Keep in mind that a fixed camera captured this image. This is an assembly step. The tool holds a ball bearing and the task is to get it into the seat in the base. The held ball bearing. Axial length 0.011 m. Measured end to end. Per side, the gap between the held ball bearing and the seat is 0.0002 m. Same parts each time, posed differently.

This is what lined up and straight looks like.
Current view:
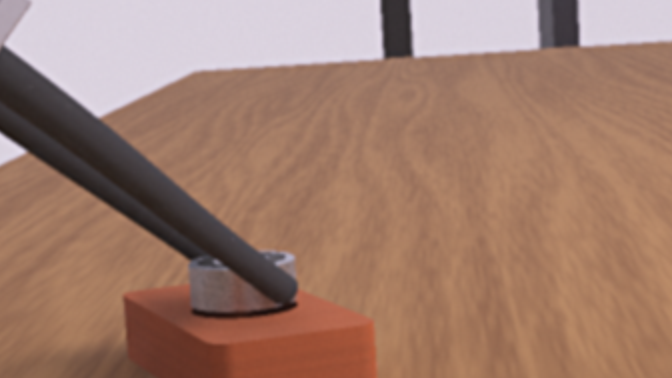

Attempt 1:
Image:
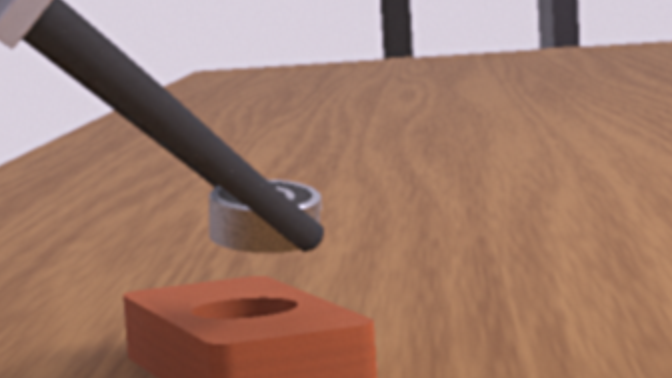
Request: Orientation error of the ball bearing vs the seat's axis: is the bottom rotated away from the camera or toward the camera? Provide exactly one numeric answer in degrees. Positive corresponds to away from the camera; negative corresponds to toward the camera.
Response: +9
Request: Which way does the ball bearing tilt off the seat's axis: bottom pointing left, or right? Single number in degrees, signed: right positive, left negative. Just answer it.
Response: -5
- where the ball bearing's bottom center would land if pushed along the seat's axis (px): [269, 317]
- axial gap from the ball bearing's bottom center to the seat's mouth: 20.1 mm

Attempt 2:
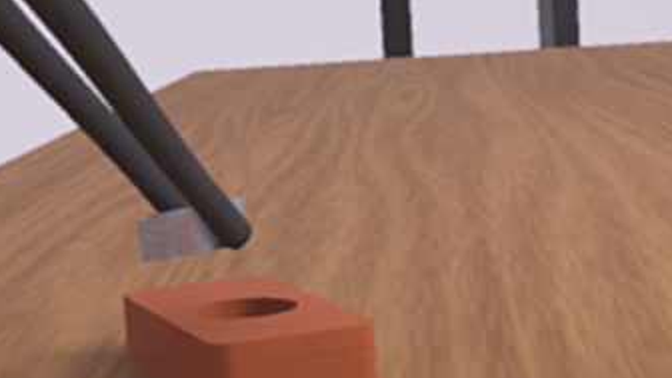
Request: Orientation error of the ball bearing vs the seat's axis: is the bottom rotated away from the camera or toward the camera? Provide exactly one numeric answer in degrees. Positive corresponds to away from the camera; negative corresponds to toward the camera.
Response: -6
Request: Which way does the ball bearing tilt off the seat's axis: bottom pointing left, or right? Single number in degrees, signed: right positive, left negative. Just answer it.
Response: +7
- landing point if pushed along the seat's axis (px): [202, 322]
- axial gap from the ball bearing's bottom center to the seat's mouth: 17.6 mm

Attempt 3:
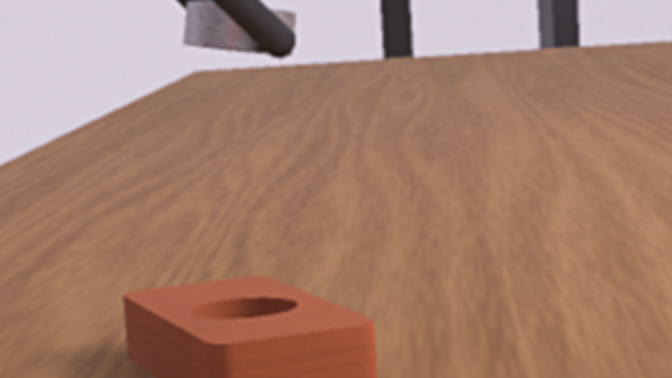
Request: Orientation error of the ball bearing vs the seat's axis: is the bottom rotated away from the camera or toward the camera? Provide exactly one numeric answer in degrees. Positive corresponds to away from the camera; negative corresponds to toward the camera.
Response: -4
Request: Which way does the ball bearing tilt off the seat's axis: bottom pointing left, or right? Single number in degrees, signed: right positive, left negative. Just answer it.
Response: -10
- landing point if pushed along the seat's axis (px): [255, 311]
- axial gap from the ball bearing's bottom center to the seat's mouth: 64.7 mm

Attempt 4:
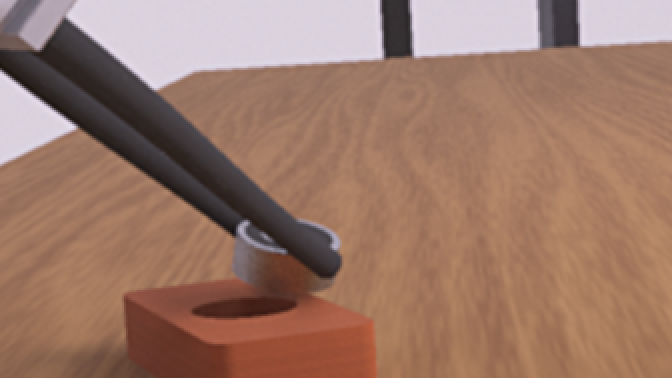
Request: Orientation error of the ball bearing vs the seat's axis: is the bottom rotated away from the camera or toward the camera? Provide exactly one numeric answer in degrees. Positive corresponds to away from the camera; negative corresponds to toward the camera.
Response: +12
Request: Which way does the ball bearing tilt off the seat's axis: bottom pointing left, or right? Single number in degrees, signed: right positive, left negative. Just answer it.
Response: -10
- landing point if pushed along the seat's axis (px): [285, 297]
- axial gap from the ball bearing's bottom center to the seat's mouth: 6.3 mm

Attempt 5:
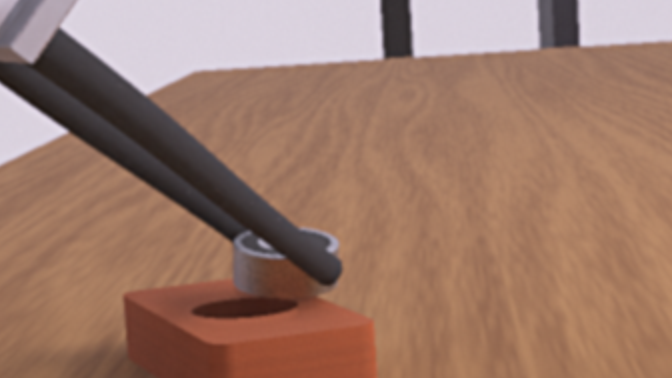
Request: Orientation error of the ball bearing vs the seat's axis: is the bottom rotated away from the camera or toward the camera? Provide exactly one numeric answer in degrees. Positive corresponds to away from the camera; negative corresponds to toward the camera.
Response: +9
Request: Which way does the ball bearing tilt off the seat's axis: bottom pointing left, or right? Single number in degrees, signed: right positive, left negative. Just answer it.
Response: -4
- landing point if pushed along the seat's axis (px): [286, 300]
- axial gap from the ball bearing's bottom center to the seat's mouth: 4.9 mm

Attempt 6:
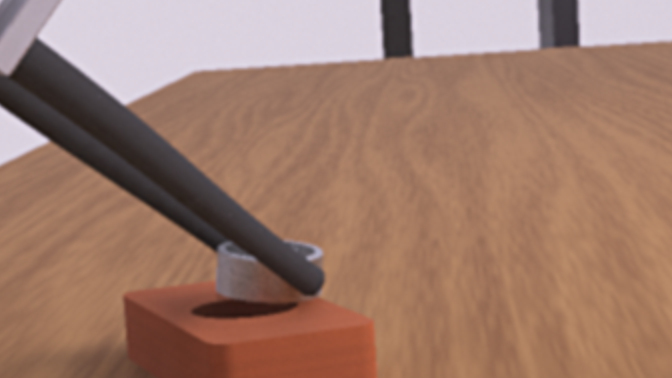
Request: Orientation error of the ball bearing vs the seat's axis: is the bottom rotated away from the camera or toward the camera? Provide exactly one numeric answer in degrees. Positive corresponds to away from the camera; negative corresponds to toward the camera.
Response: +3
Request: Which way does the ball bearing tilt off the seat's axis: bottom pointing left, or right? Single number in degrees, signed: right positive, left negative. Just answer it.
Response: -6
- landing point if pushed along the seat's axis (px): [269, 304]
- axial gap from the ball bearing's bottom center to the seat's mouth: 3.6 mm

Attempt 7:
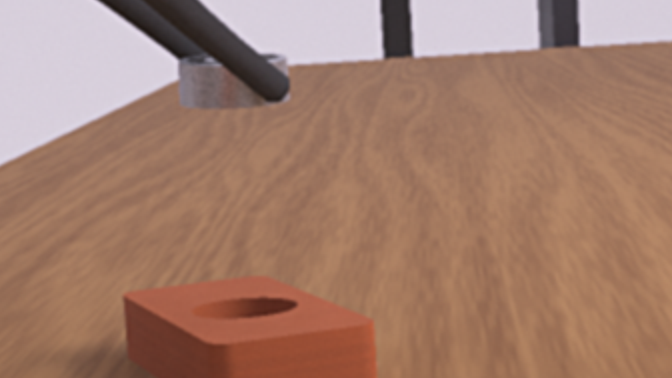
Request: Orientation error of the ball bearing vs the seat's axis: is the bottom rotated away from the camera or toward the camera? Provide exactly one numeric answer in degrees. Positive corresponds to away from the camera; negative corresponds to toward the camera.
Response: +3
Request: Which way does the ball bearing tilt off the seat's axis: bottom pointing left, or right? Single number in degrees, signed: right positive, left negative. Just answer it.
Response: -1
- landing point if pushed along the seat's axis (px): [248, 309]
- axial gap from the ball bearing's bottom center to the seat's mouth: 52.2 mm
